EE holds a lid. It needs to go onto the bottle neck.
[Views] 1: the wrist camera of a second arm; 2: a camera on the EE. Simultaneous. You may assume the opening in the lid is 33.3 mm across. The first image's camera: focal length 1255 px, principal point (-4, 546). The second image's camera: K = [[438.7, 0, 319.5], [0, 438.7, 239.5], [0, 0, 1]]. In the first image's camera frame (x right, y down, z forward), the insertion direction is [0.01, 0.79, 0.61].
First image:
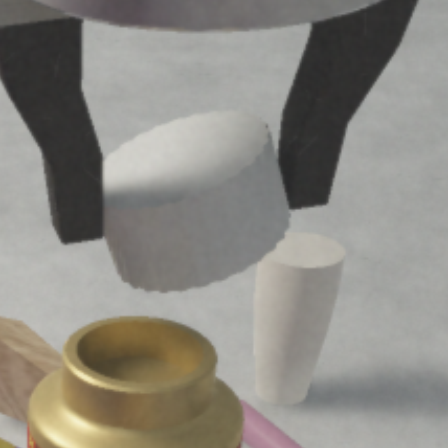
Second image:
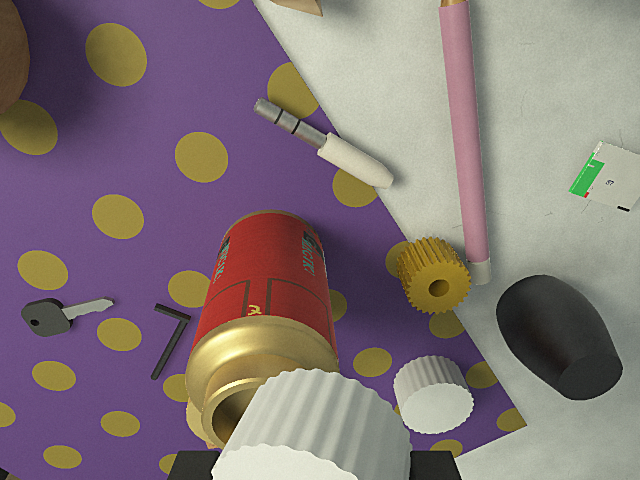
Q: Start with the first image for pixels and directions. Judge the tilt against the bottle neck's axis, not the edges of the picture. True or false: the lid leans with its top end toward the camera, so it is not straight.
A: True
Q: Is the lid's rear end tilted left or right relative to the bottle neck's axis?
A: left
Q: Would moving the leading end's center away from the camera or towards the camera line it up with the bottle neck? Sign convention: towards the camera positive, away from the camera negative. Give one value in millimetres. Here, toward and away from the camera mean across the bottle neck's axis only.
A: +20
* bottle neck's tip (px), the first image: (139, 350)
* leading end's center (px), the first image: (201, 240)
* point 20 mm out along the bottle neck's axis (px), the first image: (145, 262)
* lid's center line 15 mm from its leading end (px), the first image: (182, 178)
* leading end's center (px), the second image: (327, 434)
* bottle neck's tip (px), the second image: (261, 422)
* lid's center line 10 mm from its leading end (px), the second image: (314, 472)
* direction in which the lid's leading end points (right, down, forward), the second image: [0.29, -0.43, 0.86]
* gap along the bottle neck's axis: 16 mm
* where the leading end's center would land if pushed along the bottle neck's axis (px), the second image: (323, 380)
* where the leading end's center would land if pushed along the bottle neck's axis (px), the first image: (194, 310)
